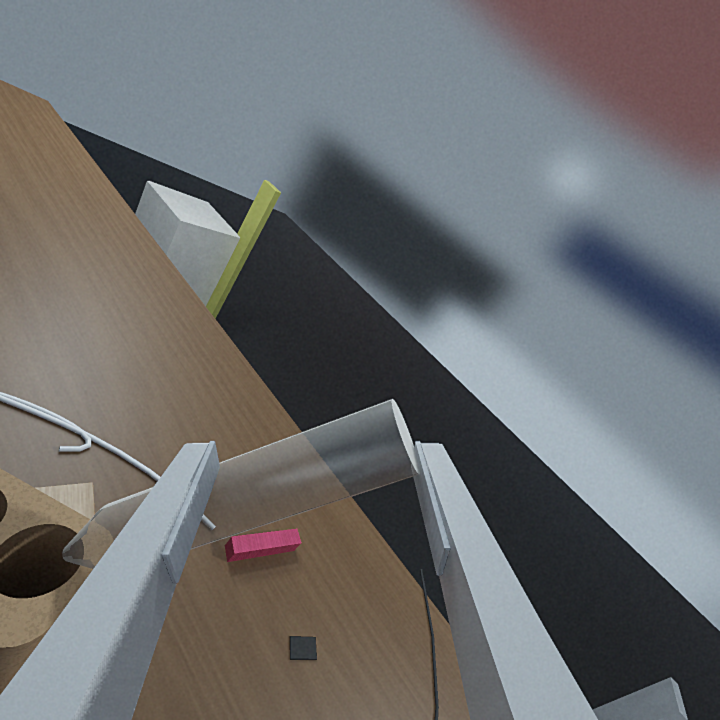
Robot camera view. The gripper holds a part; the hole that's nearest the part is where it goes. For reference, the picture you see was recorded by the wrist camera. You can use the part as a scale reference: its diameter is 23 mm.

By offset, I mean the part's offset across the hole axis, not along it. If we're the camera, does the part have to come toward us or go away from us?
toward us

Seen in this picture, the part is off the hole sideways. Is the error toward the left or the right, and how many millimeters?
Toward the right, 8 mm

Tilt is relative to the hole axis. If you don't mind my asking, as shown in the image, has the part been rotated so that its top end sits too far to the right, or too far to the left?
Its top end sits 32° too far to the right.
